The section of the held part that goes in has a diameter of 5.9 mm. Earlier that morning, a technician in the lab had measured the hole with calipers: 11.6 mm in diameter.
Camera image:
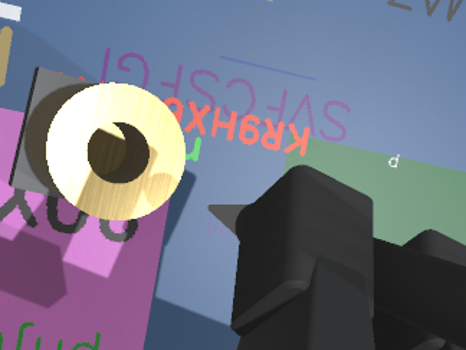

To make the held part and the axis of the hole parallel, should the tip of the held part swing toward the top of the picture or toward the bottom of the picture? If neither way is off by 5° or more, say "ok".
ok
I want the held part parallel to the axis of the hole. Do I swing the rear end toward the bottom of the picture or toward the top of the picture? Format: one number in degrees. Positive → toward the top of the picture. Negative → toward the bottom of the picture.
0
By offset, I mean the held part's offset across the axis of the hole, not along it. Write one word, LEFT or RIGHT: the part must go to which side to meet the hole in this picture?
LEFT
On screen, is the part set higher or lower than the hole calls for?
lower
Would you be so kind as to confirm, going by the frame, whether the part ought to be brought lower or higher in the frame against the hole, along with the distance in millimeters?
Higher, 7 mm
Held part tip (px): x=211, y=207
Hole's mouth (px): x=118, y=152
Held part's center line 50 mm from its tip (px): x=357, y=264
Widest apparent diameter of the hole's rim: 64 px
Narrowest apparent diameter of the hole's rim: 61 px
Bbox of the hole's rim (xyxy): [86, 121, 149, 183]
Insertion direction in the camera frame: [-0.47, -0.19, 0.86]
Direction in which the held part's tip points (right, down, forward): [-0.47, -0.19, 0.86]
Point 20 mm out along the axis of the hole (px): x=144, y=160
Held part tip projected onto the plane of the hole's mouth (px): x=160, y=187
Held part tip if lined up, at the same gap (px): x=163, y=166
